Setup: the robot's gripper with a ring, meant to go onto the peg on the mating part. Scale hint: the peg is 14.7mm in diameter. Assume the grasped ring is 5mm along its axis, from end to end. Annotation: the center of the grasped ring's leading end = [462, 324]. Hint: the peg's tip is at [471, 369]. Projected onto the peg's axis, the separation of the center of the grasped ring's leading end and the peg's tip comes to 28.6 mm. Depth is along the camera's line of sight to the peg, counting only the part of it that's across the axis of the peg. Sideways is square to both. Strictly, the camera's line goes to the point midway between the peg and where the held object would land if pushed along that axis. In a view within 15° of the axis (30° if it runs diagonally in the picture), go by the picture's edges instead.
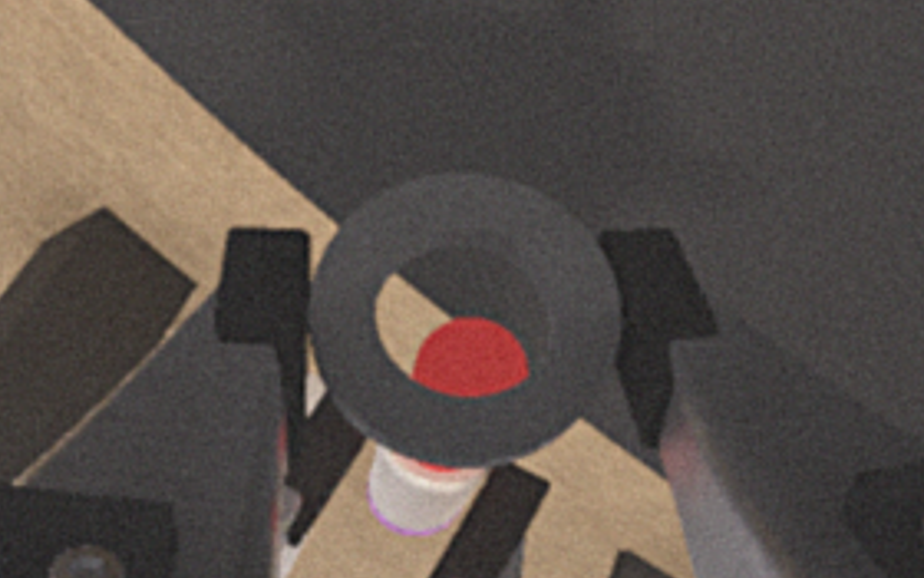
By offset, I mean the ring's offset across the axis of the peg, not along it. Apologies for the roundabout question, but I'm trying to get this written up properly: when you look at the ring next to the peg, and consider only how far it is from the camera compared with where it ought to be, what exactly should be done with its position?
Move it farther from the camera
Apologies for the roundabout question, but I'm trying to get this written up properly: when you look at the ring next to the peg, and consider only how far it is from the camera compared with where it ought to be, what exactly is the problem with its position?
It's too close to the camera
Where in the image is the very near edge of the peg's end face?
[451, 419]
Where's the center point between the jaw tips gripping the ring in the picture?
[453, 261]
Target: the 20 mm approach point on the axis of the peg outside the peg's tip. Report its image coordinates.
[492, 321]
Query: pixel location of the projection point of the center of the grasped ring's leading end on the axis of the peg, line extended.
[503, 296]
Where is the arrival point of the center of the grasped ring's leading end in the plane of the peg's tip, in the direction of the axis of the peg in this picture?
[436, 393]
